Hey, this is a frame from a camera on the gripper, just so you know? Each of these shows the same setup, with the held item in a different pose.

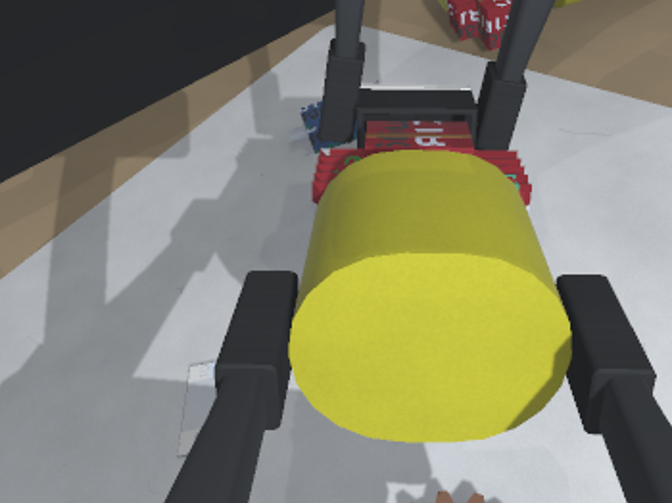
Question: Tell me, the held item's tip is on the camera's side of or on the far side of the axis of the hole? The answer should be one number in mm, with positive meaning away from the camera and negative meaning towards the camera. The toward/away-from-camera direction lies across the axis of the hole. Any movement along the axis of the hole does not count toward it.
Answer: 0

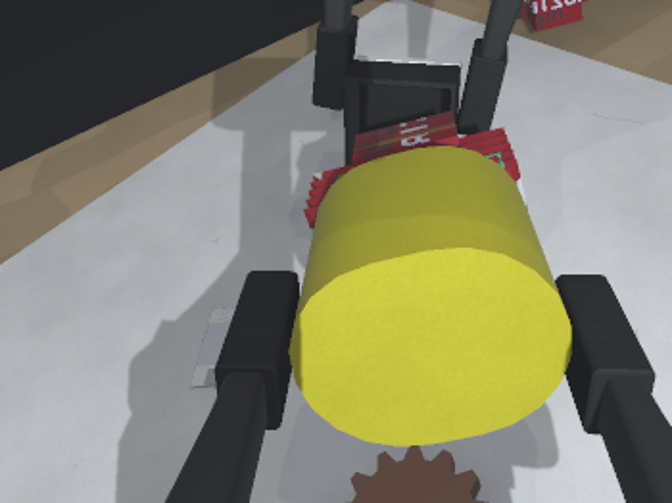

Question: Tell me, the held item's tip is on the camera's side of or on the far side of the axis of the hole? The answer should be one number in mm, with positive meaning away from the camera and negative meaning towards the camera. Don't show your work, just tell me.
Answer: 2

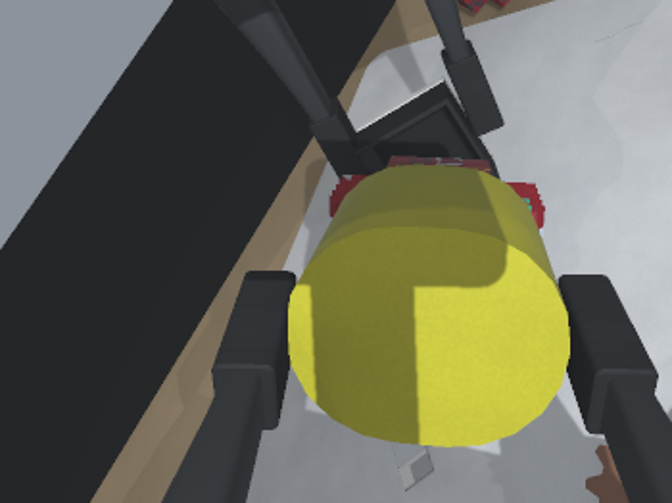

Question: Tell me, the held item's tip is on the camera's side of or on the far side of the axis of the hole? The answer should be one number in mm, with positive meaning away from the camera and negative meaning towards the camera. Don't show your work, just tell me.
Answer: 3

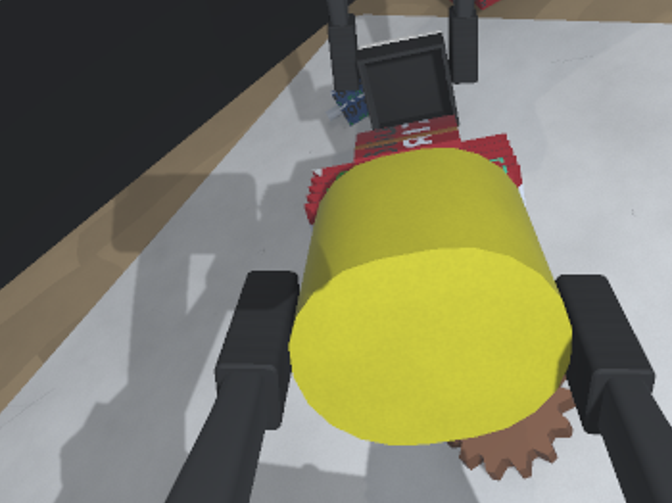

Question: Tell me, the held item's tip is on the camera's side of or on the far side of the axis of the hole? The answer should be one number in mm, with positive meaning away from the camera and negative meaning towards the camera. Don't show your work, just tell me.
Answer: -2

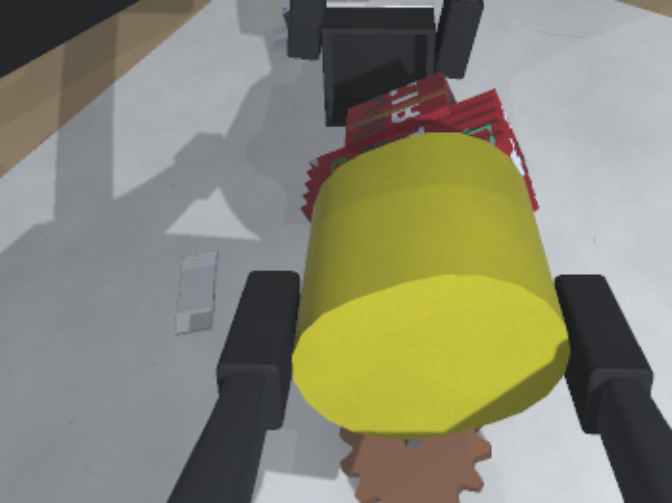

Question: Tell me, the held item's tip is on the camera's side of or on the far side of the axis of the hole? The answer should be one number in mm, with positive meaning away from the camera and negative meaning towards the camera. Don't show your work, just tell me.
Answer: 2

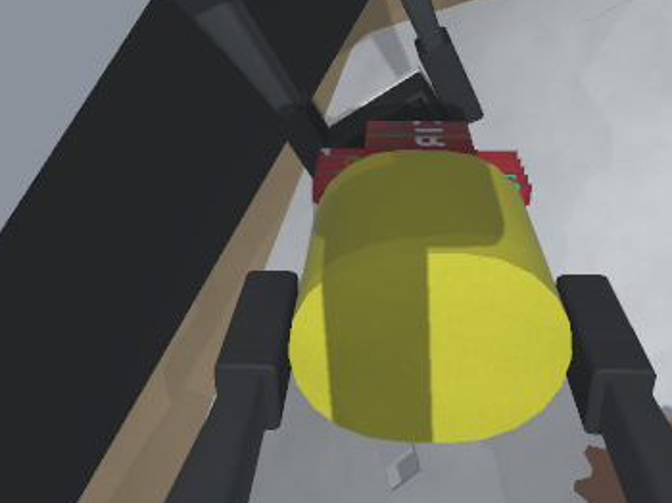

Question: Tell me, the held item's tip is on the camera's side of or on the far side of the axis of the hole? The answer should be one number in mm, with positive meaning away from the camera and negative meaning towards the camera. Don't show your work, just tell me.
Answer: -3

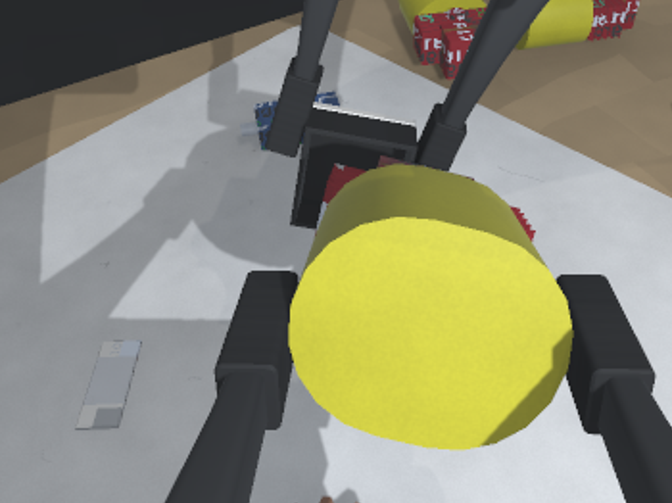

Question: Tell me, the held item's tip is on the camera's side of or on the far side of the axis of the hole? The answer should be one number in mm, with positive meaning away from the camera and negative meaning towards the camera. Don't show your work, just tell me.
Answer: 3
